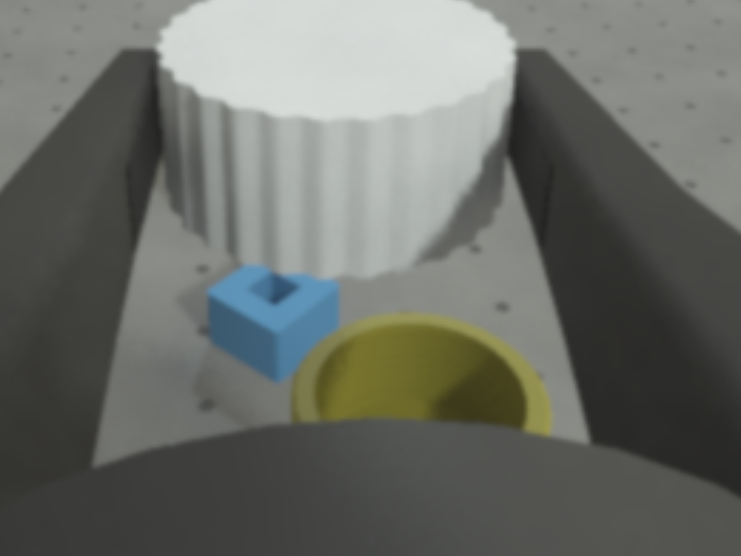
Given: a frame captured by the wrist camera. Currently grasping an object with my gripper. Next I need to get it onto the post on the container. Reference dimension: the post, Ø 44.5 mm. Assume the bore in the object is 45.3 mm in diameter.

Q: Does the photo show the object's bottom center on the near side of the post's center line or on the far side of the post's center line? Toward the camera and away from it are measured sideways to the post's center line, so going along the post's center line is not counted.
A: near side
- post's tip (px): [419, 393]
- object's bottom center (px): [334, 176]
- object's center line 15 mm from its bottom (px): [334, 88]
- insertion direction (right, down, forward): [0.00, 0.92, 0.40]
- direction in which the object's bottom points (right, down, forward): [0.00, 0.92, 0.40]
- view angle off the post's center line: 47 degrees
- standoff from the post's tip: 43 mm
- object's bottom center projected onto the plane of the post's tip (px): [331, 394]
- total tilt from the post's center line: 0 degrees
